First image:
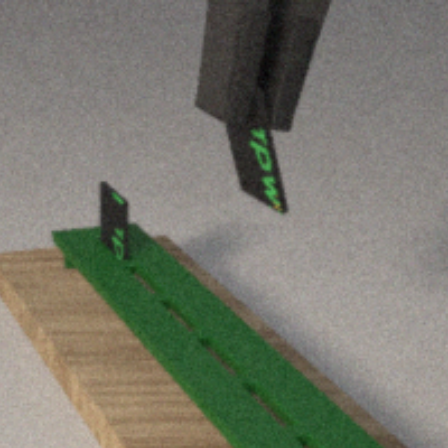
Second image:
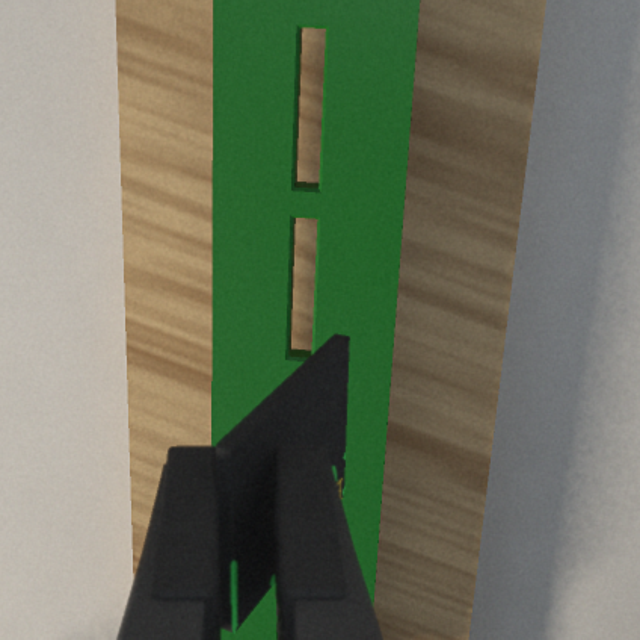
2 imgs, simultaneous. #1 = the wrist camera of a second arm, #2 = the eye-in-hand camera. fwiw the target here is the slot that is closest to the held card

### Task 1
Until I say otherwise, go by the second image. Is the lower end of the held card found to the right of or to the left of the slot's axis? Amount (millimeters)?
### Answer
10 mm right
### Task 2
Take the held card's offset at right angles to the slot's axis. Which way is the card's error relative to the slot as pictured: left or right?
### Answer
Right
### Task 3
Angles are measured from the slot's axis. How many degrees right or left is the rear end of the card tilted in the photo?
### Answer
18° left.
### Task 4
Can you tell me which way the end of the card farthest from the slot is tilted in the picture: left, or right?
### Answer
Left
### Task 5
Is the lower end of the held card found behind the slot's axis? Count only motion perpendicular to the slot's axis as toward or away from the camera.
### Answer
no
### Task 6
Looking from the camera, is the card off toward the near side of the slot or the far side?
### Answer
Near side
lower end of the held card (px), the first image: (264, 201)
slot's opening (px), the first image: (221, 354)
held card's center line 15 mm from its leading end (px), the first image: (251, 146)
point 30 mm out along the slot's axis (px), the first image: (227, 249)
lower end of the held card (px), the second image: (340, 416)
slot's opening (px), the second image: (302, 291)
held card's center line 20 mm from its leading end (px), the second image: (273, 489)
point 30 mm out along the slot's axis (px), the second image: (277, 372)
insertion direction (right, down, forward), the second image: [0.19, -0.38, 0.90]
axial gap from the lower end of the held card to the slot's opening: 42 mm
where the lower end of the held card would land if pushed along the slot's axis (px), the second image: (362, 291)
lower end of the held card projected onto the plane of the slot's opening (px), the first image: (253, 348)
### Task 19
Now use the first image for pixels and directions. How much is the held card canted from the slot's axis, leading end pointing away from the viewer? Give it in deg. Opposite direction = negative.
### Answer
+7
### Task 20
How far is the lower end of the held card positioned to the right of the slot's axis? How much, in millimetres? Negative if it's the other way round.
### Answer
+9
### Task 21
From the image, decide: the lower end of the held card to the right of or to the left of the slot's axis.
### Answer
right
